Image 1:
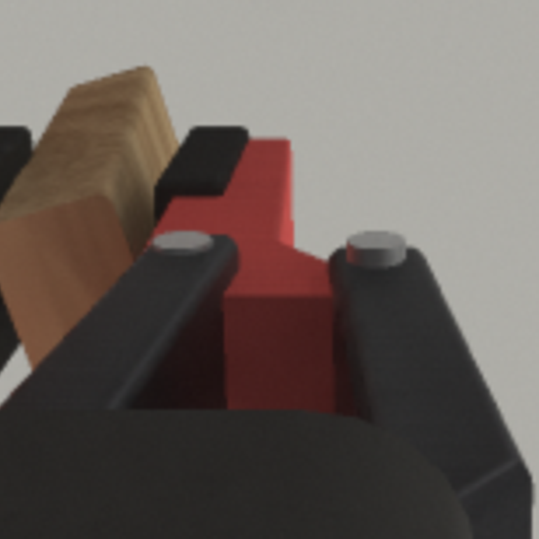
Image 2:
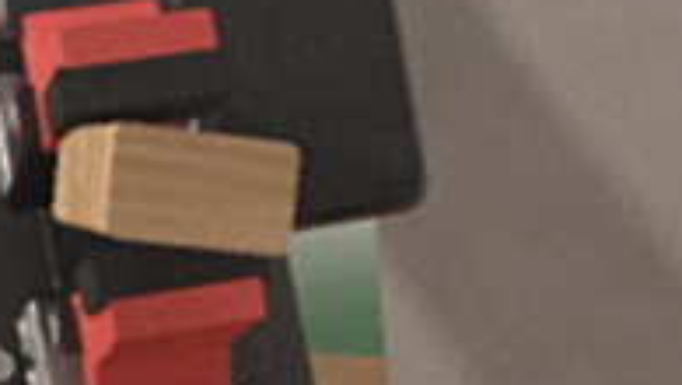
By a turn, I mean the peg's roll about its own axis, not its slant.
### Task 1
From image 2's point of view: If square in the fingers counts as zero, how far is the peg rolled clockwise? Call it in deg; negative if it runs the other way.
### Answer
15.6

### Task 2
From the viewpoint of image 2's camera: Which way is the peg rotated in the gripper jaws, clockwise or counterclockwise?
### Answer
clockwise

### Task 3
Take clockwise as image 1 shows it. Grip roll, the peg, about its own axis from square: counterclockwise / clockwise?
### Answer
counterclockwise
